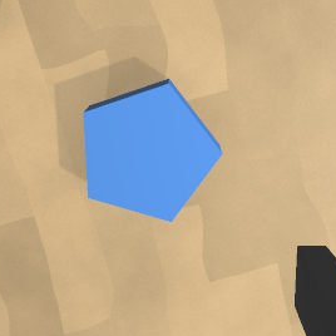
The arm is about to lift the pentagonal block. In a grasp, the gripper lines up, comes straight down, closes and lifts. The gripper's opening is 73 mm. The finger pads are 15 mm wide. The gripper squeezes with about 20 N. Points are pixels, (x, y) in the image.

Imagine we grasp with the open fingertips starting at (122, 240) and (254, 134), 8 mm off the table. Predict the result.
It's held firmly, and lifts cleanly.
